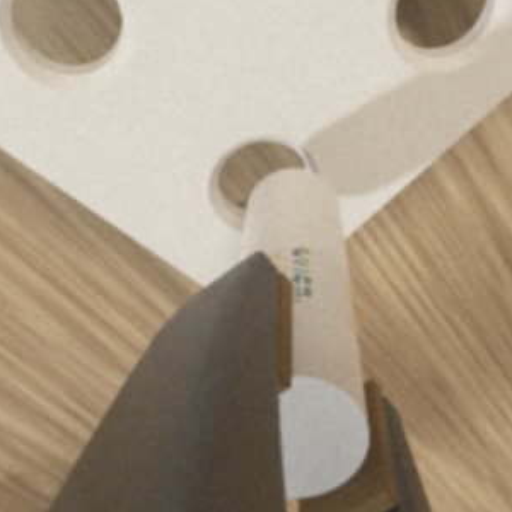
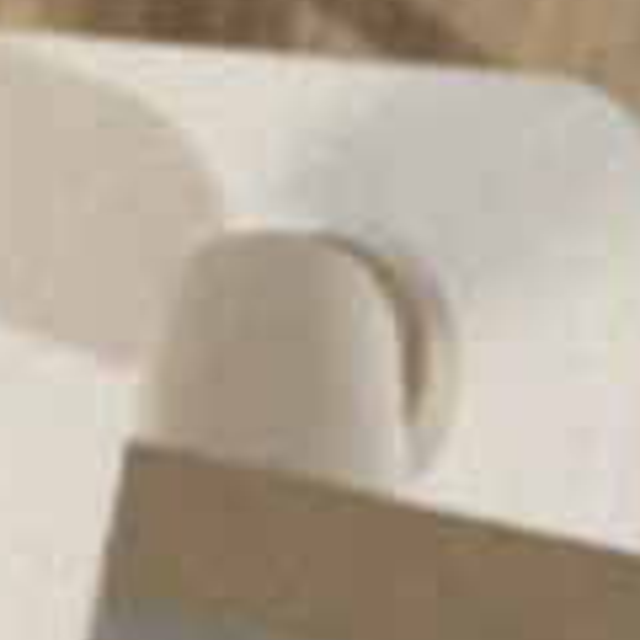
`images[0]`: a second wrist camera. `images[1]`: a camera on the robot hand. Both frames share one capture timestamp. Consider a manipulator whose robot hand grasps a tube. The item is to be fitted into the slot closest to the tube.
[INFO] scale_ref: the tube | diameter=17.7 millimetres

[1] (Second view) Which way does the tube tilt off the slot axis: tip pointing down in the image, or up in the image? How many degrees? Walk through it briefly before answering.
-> Tip at [271, 348]
10 mm back along its center line: [268, 413]
If it were straight, that would be at [274, 374]
The difference has a component of 39.4 px down in the image
At about 16.25 px/mm, that's 39.4 / 16.25 = 2.4 mm
Its rear end leans asin(2.4 / 10) = 14° that way, so its tip points up in the image
=> up, 14°

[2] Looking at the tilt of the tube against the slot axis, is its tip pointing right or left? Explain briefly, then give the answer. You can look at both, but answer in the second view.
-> Tip at [271, 348]
10 mm back along its center line: [268, 413]
If it were straight, that would be at [274, 374]
The difference has a component of 6.1 px left
At about 15.15 px/mm, that's 6.1 / 15.15 = 0.4 mm
Its rear end leans asin(0.4 / 10) = 2° that way, so its tip points right
=> right

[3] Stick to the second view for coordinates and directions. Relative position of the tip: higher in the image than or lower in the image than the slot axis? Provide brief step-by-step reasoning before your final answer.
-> Tip at [271, 348], slot at [310, 367]
Gap along the axis ≈ 10.2 mm
Pushed straight in, it lands at [268, 324]
Its miss has a component of 42.2 px up in the image
Scale that way ≈ 14.56 px/mm
Offset = 42.2 / 14.56 = 2.9 mm
=> higher
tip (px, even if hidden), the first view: [293, 212]
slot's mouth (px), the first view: [264, 188]
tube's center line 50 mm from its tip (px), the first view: [293, 346]
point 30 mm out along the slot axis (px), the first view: [287, 278]
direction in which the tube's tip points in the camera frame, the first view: [0.00, -0.53, 0.85]
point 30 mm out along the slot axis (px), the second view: [327, 453]
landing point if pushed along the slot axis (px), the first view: [285, 184]
